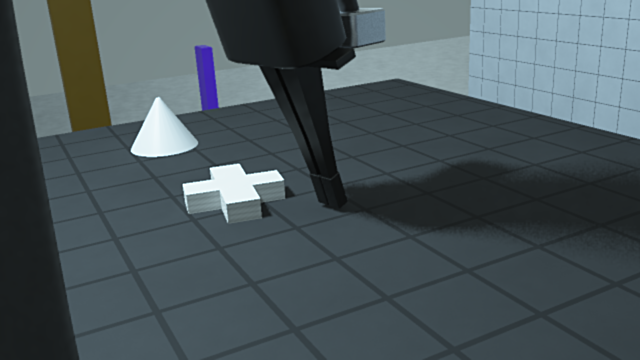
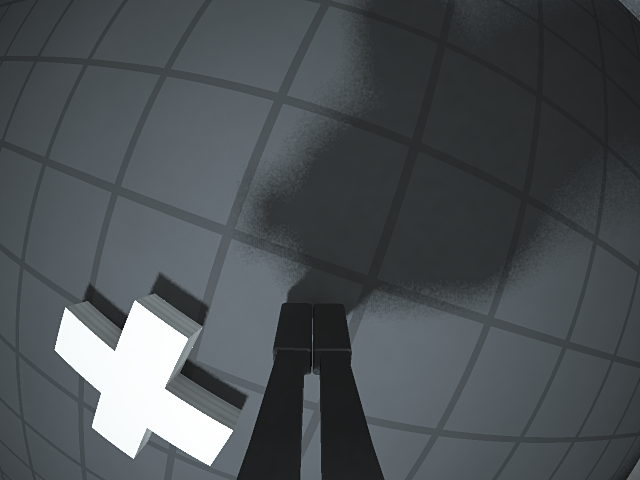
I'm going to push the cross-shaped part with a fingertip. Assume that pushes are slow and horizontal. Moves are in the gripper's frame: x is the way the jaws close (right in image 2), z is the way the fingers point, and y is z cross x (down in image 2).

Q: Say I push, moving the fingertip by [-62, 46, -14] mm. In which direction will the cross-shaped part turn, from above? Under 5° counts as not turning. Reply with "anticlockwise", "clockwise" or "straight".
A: clockwise

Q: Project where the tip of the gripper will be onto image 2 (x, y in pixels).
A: [167, 411]

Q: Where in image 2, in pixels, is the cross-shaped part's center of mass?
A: [139, 383]

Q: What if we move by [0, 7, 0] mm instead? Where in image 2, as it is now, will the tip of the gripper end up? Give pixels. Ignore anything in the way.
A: [312, 331]
